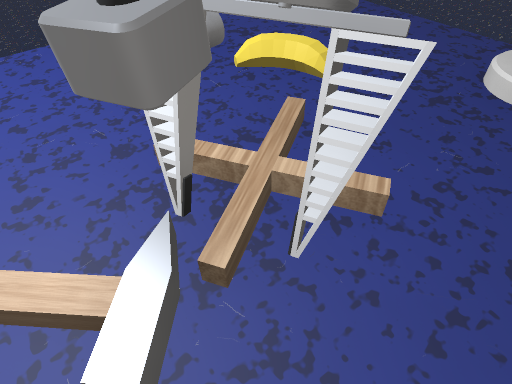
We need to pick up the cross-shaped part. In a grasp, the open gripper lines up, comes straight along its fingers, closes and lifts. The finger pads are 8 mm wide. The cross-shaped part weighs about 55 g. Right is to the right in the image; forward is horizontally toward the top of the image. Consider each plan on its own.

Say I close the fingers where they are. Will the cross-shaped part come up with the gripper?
Yes

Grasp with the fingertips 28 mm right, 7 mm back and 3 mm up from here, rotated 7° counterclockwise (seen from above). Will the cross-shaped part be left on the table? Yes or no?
Yes

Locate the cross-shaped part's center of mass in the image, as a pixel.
(264, 171)

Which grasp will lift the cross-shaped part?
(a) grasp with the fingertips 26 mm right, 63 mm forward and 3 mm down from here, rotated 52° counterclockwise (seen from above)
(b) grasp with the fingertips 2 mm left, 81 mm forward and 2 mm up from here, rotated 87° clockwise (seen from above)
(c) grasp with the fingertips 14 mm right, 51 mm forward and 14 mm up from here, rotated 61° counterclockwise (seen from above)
(b)

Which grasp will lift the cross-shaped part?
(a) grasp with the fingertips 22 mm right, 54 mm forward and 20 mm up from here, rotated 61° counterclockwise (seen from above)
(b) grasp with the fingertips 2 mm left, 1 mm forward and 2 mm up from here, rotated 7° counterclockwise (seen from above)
(b)

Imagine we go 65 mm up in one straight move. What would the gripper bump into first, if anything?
Nothing

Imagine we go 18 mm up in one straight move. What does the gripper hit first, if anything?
Nothing
